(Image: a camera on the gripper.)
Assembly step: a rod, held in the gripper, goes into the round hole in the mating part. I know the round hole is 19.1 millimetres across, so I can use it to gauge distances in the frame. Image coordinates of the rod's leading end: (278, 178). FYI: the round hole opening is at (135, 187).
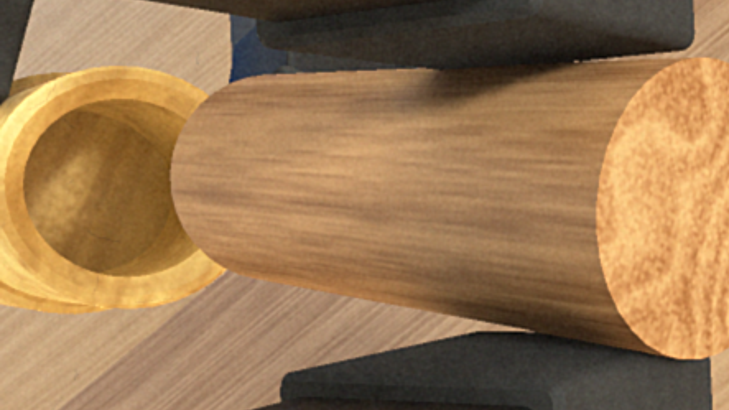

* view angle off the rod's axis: 27.8 degrees
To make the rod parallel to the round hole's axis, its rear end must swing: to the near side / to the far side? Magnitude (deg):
5.0 degrees to the near side
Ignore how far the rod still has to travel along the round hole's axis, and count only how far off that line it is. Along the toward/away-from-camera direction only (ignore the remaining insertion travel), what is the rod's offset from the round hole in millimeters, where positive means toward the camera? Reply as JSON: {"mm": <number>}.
{"mm": -4.0}
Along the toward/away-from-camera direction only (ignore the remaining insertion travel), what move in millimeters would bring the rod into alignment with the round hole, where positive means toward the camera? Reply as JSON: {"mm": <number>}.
{"mm": 4.0}
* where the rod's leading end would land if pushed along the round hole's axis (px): (177, 187)
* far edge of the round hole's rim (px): (229, 178)
